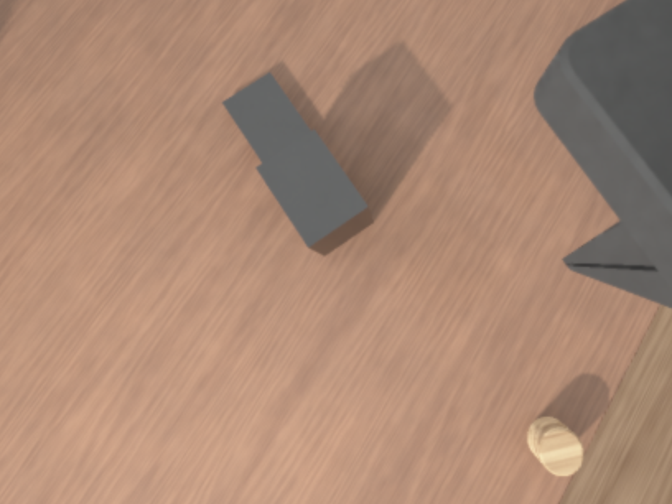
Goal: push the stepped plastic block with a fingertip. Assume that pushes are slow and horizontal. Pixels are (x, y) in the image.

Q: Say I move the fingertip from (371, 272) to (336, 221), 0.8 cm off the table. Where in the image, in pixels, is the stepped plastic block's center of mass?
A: (311, 184)

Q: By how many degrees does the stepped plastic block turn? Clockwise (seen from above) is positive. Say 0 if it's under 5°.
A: 0
